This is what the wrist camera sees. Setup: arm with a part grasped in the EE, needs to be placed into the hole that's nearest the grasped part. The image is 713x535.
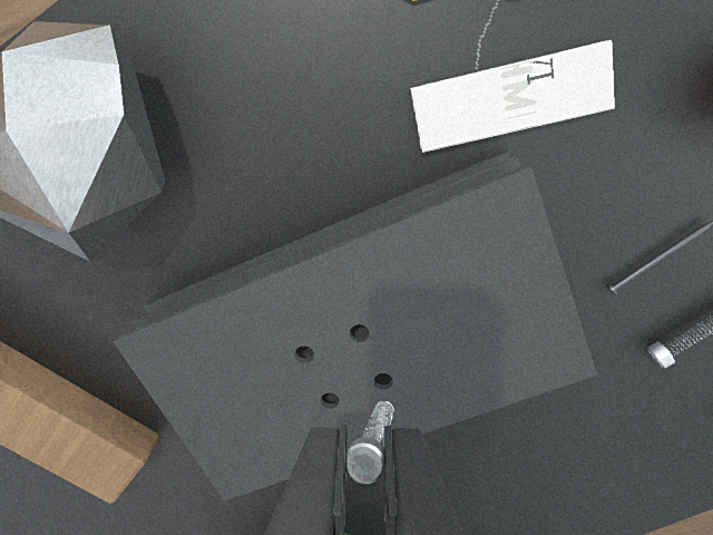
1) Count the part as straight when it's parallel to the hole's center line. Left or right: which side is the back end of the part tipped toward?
Left
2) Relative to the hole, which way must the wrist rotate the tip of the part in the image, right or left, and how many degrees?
Left, 7 degrees
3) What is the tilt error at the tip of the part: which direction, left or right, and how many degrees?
Right, 7°
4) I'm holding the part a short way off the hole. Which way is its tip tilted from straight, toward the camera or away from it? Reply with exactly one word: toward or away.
away
